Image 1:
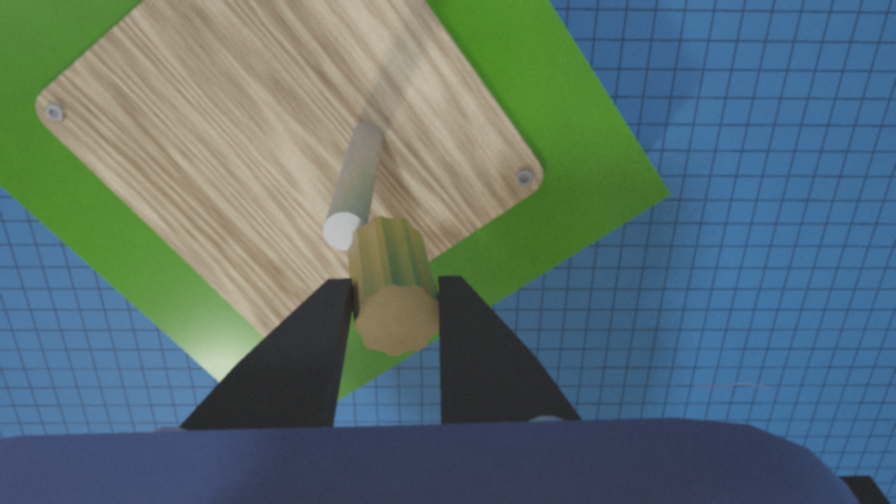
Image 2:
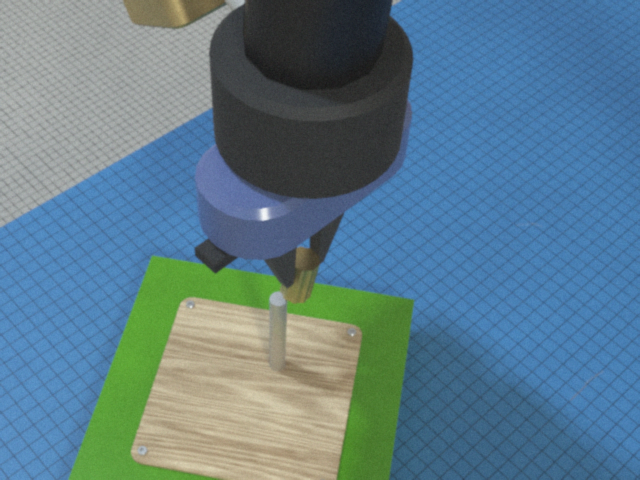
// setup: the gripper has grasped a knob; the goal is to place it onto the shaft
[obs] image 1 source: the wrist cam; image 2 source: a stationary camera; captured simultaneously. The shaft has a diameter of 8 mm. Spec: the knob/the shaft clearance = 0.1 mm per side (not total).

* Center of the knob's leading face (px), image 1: (385, 247)
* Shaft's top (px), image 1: (344, 231)
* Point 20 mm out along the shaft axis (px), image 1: (331, 285)
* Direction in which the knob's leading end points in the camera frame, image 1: [-0.17, -0.51, 0.84]
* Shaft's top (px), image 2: (278, 298)
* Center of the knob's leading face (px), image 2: (295, 291)
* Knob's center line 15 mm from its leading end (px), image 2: (301, 270)
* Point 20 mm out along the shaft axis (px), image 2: (278, 271)
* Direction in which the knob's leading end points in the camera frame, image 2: [-0.19, 0.67, 0.72]
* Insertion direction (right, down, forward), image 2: [-0.04, 0.64, 0.77]
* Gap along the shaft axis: 1 mm
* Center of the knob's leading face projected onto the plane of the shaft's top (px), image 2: (295, 293)
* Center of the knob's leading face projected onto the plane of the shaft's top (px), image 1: (386, 244)
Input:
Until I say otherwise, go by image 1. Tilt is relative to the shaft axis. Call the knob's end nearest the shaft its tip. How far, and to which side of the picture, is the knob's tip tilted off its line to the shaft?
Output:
8.8° to the left
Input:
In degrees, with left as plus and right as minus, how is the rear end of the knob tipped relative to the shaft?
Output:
-8.8°
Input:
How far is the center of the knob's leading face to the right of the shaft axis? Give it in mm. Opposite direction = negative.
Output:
8
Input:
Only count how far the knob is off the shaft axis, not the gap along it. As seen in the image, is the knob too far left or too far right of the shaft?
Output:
Too far right
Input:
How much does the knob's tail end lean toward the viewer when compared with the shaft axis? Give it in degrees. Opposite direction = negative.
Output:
-1.9
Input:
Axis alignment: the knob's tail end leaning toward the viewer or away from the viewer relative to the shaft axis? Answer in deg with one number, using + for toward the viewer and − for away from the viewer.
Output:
-1.9
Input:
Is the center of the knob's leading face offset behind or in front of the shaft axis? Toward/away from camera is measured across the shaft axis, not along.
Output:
Behind
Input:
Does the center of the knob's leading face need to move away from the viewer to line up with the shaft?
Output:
No
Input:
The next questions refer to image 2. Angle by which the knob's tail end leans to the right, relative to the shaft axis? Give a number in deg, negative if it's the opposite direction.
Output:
8.5
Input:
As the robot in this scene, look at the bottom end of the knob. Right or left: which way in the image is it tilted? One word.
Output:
left
